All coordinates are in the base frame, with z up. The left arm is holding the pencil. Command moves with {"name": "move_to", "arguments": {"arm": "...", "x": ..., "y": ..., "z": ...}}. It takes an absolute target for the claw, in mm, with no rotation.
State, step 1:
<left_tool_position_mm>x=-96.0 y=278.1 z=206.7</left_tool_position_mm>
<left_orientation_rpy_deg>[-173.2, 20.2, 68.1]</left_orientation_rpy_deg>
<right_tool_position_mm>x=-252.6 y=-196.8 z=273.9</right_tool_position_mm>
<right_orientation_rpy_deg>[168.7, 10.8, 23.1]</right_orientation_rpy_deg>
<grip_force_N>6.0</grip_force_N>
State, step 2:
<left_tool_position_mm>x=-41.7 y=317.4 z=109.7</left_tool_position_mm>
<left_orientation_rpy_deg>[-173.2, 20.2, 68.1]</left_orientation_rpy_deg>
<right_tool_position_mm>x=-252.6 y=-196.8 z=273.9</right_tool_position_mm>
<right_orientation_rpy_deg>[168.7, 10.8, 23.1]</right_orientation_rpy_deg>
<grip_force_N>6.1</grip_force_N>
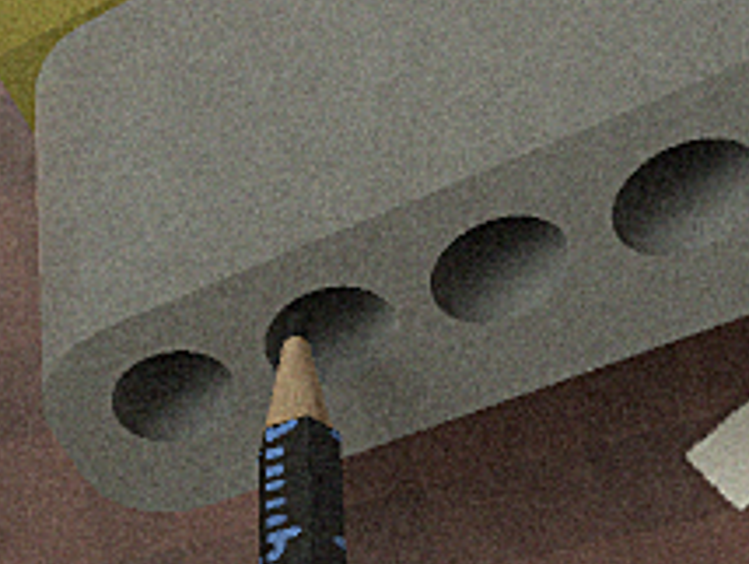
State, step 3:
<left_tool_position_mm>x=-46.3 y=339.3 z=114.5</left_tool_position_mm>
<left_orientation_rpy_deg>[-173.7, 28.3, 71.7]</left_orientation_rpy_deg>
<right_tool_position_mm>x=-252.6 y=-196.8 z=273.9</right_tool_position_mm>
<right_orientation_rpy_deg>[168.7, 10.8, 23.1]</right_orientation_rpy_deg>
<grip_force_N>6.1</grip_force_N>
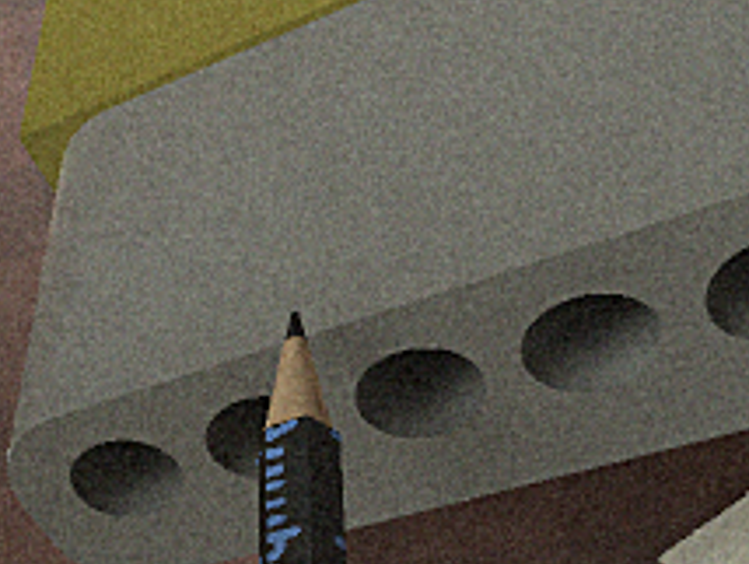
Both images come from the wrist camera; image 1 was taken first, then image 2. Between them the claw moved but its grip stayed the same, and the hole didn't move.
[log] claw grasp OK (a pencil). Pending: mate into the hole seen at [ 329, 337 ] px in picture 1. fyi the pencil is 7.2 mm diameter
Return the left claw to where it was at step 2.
{"name": "move_to", "arguments": {"arm": "left", "x": -41.7, "y": 317.4, "z": 109.7}}
